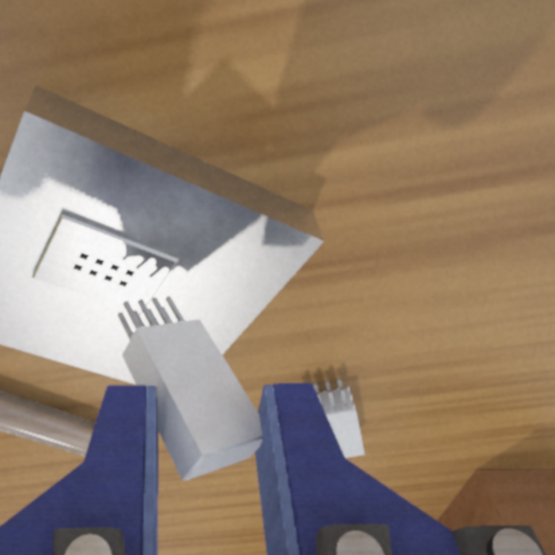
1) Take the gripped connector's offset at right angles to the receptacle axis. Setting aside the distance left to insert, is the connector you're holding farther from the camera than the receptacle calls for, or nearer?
Farther

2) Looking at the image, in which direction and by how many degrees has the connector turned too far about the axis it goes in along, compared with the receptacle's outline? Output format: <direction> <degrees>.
counterclockwise 4

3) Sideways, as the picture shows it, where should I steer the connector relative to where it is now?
Further left

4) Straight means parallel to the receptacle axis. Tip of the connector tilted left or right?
Left

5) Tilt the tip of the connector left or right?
Right

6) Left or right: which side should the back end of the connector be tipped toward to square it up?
Left

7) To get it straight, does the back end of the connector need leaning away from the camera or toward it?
Toward the camera

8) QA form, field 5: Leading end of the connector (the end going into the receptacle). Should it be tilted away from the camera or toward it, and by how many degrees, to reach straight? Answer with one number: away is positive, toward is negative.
7°

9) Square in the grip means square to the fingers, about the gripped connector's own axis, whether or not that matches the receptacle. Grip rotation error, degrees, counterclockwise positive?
-25°
